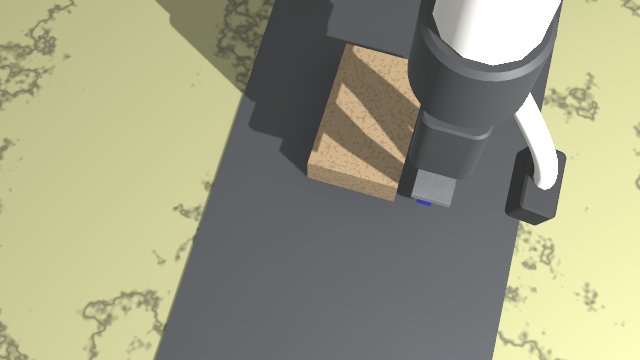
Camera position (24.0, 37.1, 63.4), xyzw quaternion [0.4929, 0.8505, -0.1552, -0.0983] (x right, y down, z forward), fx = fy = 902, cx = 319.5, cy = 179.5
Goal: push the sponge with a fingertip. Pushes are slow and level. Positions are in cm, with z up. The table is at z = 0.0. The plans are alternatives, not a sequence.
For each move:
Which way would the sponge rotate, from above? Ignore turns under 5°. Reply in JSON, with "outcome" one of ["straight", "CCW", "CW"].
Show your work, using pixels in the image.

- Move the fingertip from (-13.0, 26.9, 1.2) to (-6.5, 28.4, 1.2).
Center of mass: (369, 121)
Path: (427, 26) to (406, 97)
Looking along the push, its line passes 2.2 cm left of the center of mass.
Pushing on the left turns it clockwise.
Answer: {"outcome": "CW"}

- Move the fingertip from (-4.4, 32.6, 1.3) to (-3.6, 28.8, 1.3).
Center of mass: (369, 121)
Path: (442, 144) to (393, 129)
The line of the push goes through the center of mass.
That leaves almost no lever to turn it.
Answer: {"outcome": "straight"}

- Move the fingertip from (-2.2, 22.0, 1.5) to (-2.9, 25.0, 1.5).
Center of mass: (369, 121)
Path: (306, 102) to (345, 113)
Looking along the push, its line passes 0.1 cm left of the center of mass.
That leaves almost no lever to turn it.
Answer: {"outcome": "straight"}

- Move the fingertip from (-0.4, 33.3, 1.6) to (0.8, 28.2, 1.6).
Center of mass: (369, 121)
Path: (427, 190) to (357, 171)
Looking along the push, its line passes 4.2 cm left of the center of mass.
Pushing on the left turns it clockwise.
Answer: {"outcome": "CW"}

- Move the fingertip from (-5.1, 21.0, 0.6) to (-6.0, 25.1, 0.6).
Center of mass: (369, 121)
Path: (313, 73) to (365, 88)
Looking along the push, its line passes 3.0 cm left of the center of mass.
Pushing on the left turns it clockwise.
Answer: {"outcome": "CW"}
